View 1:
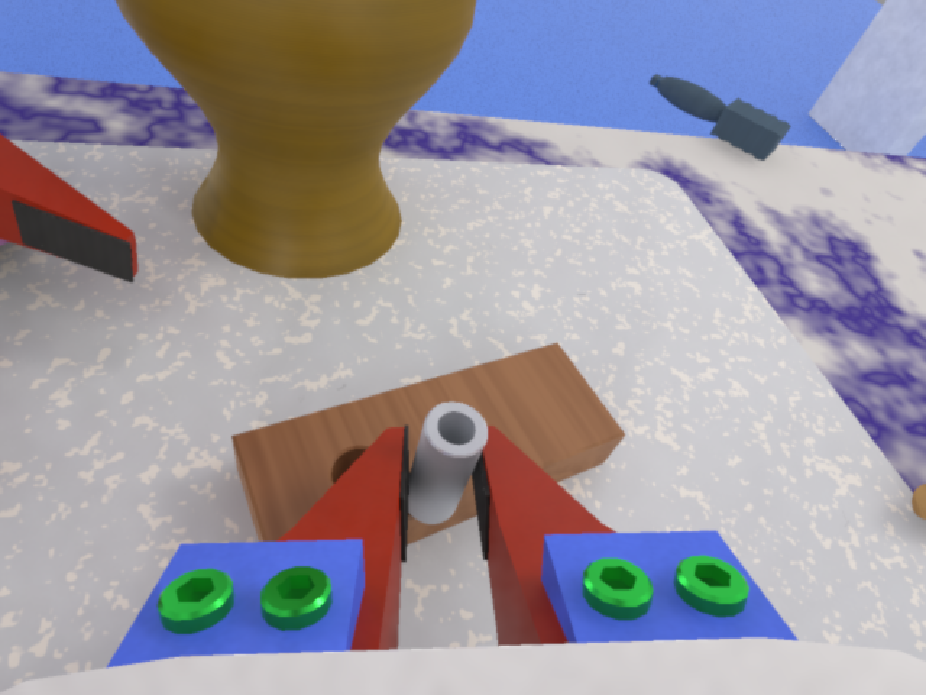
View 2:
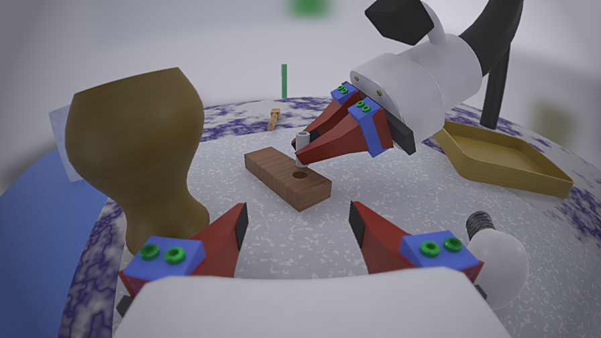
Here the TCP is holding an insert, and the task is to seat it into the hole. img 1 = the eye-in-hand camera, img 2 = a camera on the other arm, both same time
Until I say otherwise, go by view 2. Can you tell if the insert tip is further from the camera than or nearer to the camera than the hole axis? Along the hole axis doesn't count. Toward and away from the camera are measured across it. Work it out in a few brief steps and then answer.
View 2: tip at [302, 164], hole at [300, 174]
View 1: tip at [430, 498], hole at [360, 472]
Let g be the gap along the axis, d the offset away from view 2's camera, and s the offset to the right in view 2
s ≈ 1.6 mm
In view 2 it looks 7.7 mm out along the axis: 0.87 g + 0.49 d = 7.7
In view 1 it looks 13.7 mm across the axis (right is positive): 0.99 d - 0.17 s = 13.7
Solving: g = 0.9 mm, d = 14.1 mm
So: further

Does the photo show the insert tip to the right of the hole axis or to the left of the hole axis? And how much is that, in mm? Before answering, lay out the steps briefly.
Tip at [302, 164], hole at [300, 174]
Gap along the axis ≈ 0.9 mm
Pushed straight in, it lands at [302, 165]
Its miss has a component of 2.2 px to the right
Scale that way ≈ 1.36 px/mm
Offset = 2.2 / 1.36 = 1.6 mm
So: 1.6 mm right

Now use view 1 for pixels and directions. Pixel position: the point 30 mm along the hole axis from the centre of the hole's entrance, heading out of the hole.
[375, 378]

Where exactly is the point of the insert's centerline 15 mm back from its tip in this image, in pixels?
[445, 458]

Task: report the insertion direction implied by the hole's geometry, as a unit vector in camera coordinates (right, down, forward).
[-0.19, 0.64, 0.74]

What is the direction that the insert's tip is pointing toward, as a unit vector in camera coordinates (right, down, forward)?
[-0.19, 0.64, 0.74]

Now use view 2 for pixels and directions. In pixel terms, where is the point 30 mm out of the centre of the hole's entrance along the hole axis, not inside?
[300, 134]

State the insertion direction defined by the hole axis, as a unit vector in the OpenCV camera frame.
[-0.01, 0.88, 0.47]

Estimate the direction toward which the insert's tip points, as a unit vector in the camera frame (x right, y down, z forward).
[-0.01, 0.88, 0.47]

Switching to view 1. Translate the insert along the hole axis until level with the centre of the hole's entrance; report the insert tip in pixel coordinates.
[429, 500]

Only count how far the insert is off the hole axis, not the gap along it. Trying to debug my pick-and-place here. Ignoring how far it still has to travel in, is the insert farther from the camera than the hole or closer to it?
Closer
